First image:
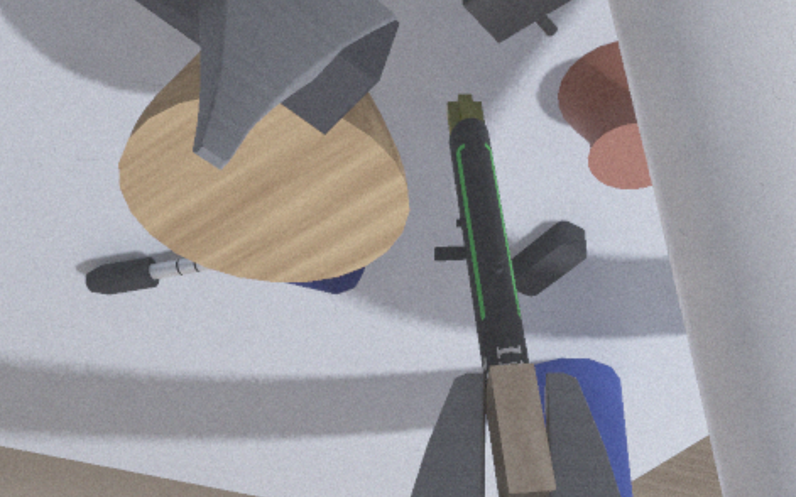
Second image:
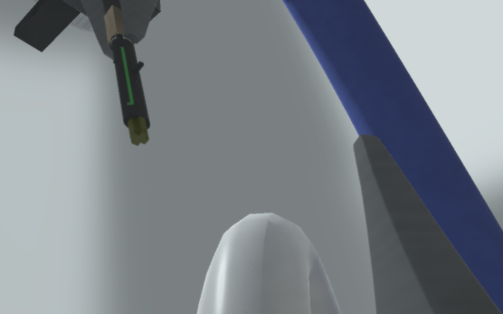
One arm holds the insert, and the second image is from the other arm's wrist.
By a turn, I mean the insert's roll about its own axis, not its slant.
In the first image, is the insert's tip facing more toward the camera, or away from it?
Away

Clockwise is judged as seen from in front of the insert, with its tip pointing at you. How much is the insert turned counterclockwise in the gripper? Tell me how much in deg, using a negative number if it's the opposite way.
6.1
